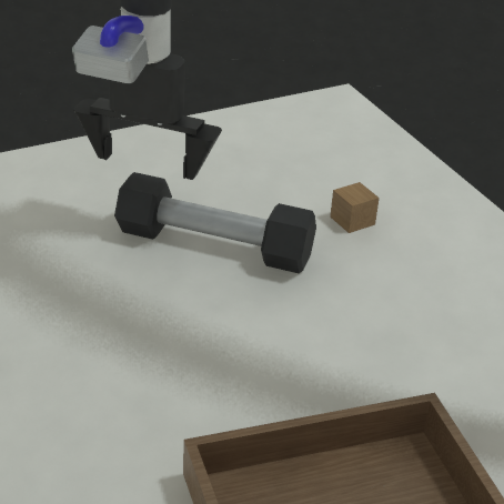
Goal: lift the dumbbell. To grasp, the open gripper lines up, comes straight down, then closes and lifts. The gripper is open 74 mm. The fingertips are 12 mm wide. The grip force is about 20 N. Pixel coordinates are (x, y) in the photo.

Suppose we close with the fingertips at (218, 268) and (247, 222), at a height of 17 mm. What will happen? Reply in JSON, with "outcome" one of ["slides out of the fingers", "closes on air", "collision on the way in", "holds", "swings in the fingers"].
{"outcome": "swings in the fingers"}
